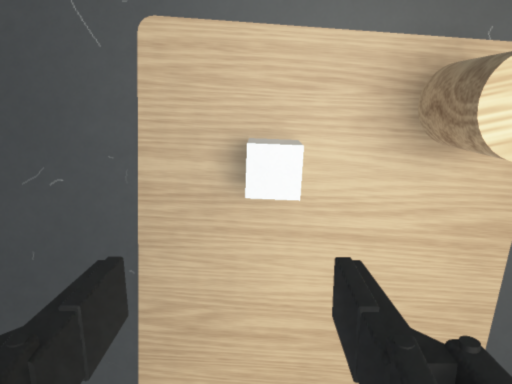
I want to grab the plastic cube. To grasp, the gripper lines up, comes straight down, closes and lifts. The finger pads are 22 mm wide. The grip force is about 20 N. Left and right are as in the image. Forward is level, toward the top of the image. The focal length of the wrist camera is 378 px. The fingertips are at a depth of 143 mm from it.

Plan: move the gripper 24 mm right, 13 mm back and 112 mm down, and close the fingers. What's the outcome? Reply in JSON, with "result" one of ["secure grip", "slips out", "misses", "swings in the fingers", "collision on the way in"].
{"result": "misses"}

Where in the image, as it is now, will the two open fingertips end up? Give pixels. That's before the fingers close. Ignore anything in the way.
(221, 225) and (337, 225)
